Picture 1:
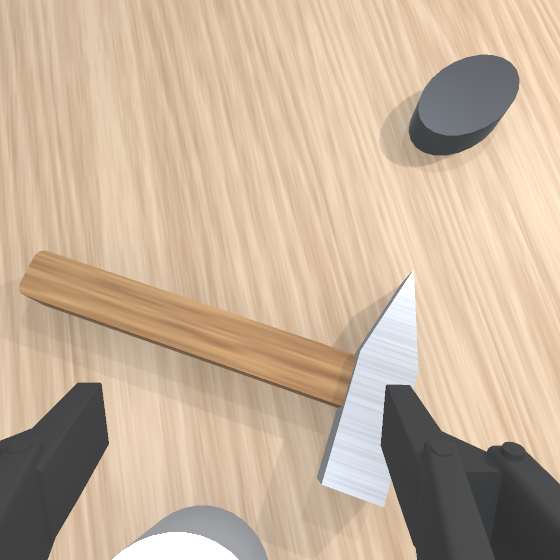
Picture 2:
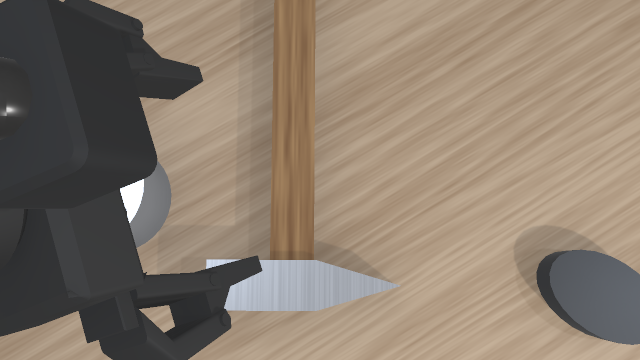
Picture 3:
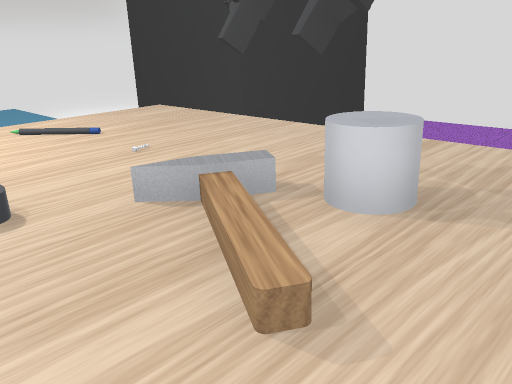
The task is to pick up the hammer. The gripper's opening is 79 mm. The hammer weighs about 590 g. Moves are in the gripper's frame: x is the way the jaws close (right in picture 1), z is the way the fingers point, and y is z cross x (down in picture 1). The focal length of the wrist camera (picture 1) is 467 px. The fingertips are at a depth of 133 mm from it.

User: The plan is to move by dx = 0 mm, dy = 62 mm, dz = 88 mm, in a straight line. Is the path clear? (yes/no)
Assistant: no

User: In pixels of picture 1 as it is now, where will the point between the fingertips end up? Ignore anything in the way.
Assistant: (259, 419)
